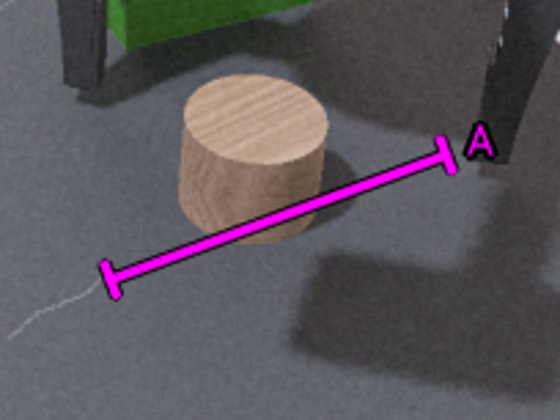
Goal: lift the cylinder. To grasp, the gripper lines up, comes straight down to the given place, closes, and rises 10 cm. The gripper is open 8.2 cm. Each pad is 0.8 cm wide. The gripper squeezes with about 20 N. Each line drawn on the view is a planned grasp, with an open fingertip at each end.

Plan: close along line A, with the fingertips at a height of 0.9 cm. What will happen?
A finger catches its edge, and pushes it aside.
